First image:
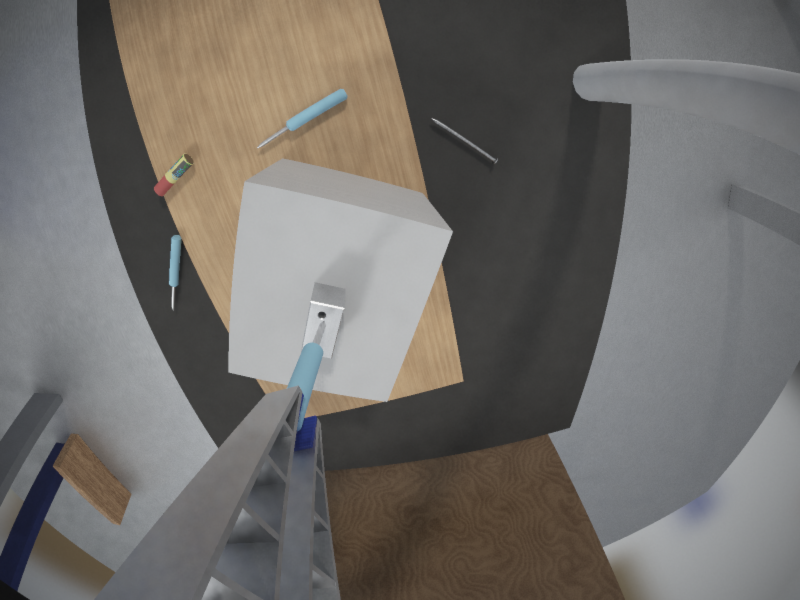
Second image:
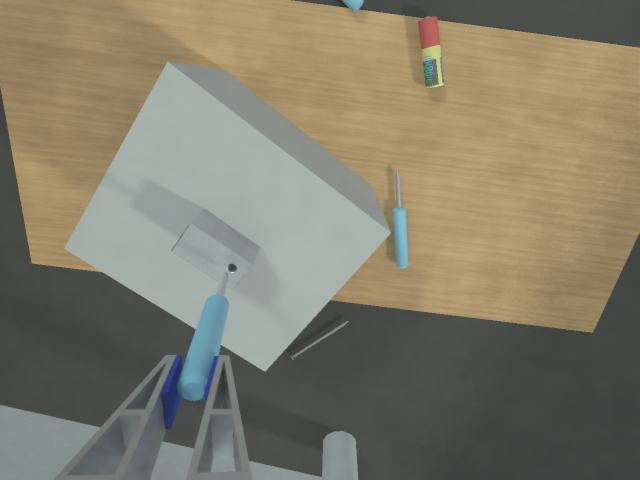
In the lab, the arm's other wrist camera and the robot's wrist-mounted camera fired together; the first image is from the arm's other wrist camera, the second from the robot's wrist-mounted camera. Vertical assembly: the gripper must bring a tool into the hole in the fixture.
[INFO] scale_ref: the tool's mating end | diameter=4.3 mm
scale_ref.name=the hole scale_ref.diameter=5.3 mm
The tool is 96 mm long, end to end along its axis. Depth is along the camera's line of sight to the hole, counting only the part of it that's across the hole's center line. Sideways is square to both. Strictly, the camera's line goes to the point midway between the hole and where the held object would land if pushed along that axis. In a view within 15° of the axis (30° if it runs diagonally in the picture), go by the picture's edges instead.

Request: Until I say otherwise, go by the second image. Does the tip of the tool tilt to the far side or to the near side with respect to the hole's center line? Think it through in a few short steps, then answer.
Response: Tip at [226, 272]
50 mm back along its center line: [213, 318]
If it were straight, that would be at [197, 322]
The difference has a component of 9.2 px to the near side
At about 1.84 px/mm, that's 9.2 / 1.84 = 5.0 mm
Its tail end leans asin(5.0 / 50) = 6° that way, so its tip points to the far side
Answer: far side

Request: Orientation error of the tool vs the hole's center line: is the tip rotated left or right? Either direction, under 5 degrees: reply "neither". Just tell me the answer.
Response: left
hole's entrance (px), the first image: [321, 315]
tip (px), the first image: [324, 321]
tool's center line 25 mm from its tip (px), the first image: [317, 340]
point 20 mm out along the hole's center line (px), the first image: [319, 333]
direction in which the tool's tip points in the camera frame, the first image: [-0.02, -0.37, 0.93]
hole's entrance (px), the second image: [231, 268]
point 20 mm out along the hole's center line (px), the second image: [222, 284]
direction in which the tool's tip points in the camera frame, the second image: [-0.11, -0.34, 0.93]
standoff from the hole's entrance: 3.5 mm
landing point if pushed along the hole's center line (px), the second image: [227, 269]
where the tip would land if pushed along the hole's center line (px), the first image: [324, 318]

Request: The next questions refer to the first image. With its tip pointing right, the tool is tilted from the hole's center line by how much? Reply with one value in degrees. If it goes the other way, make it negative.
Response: 6

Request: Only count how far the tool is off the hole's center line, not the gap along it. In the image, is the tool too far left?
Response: No

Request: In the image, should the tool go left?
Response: Yes
